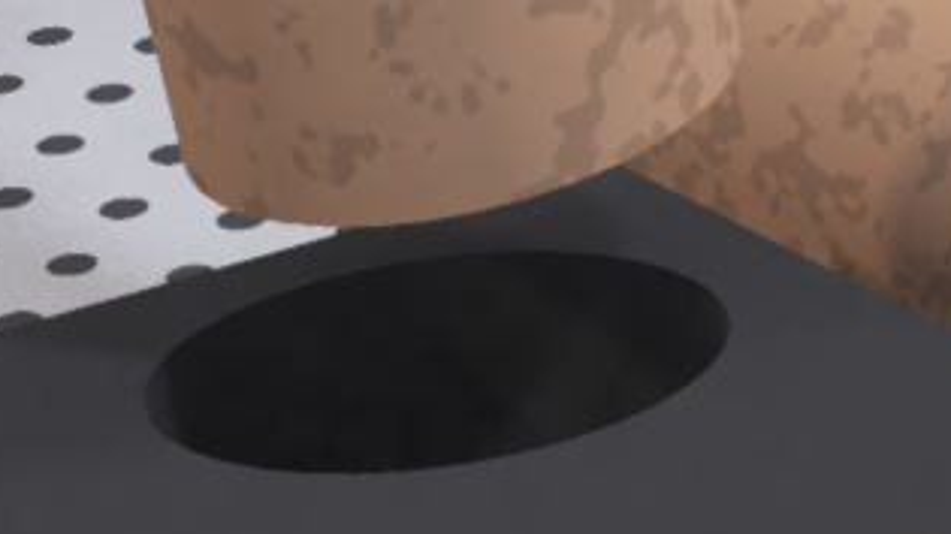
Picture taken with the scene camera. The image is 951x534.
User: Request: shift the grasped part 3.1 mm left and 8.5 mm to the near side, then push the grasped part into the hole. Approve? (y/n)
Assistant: No. Swing the grasped part's tail end 5° right and 5° to the far side, pivoting on its tip. Then make that move, and guide it straight in.
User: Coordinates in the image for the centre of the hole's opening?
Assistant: x=434, y=356
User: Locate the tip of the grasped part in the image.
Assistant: x=458, y=94
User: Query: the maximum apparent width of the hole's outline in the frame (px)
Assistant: 591
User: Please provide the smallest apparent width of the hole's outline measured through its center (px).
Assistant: 209
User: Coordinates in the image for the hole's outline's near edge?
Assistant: x=447, y=466
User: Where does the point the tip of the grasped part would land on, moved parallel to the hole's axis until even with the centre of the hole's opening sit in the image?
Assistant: x=484, y=293
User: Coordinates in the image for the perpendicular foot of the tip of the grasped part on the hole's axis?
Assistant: x=406, y=153
